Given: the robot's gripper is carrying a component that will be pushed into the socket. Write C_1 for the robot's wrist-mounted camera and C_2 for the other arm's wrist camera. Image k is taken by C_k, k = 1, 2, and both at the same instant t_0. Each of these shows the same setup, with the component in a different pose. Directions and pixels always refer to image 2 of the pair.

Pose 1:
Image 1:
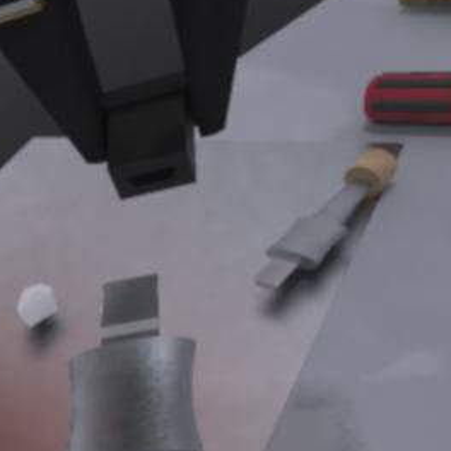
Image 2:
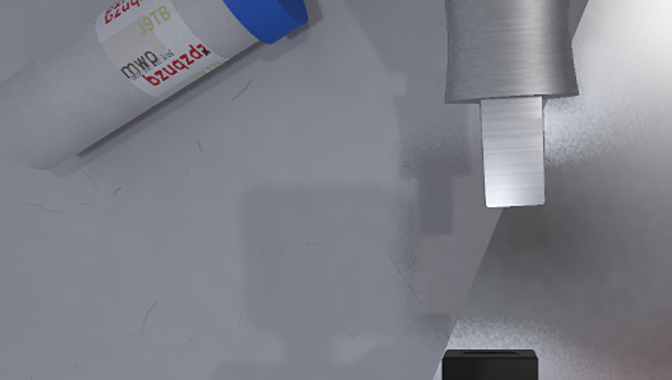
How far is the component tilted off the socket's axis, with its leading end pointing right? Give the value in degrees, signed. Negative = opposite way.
2.7
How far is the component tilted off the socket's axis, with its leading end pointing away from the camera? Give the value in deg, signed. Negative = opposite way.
6.7
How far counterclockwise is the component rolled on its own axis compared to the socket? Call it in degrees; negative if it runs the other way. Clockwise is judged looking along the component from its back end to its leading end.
-3.2

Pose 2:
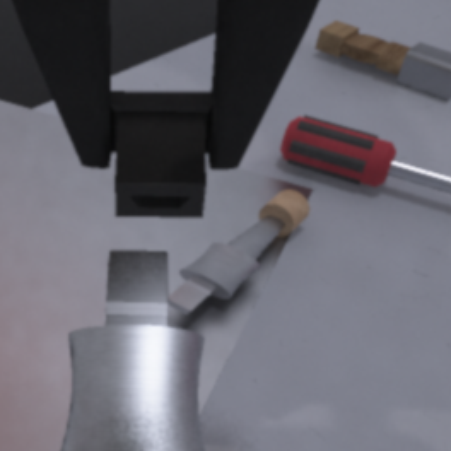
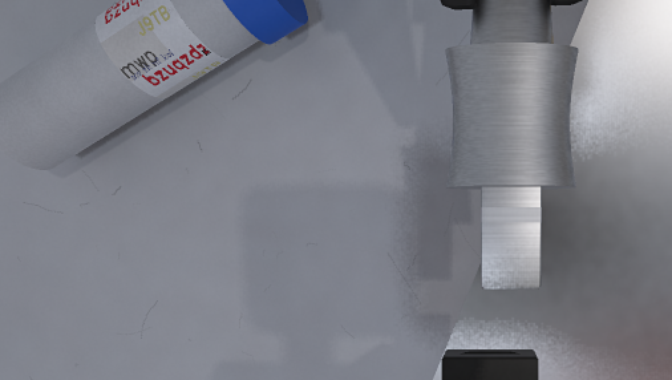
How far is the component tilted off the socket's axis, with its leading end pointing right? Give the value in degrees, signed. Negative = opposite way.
0.0
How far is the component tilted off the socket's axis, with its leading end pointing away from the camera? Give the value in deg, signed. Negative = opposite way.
0.0
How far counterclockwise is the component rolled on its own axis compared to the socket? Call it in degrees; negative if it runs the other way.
-0.8

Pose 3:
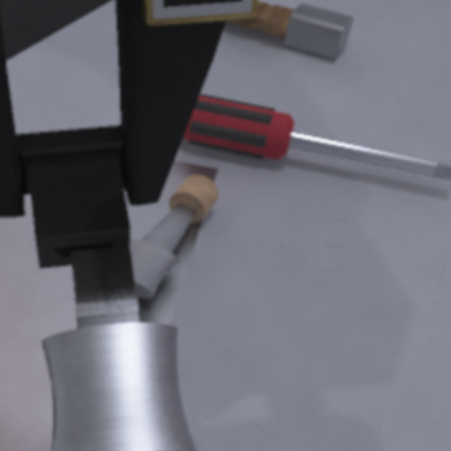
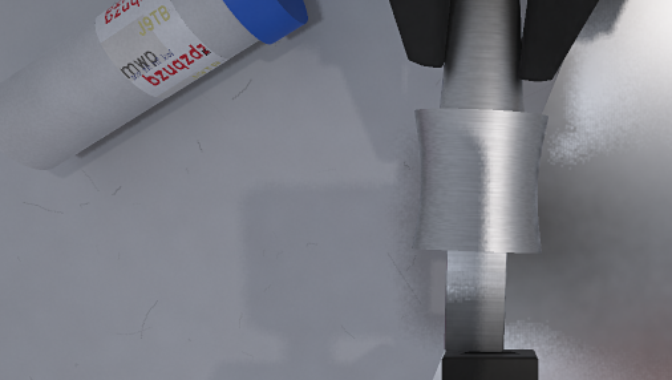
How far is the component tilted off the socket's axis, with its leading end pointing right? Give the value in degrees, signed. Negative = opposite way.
-2.1
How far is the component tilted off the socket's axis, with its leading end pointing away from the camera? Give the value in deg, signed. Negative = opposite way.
1.9
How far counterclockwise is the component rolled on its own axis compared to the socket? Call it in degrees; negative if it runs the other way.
1.6
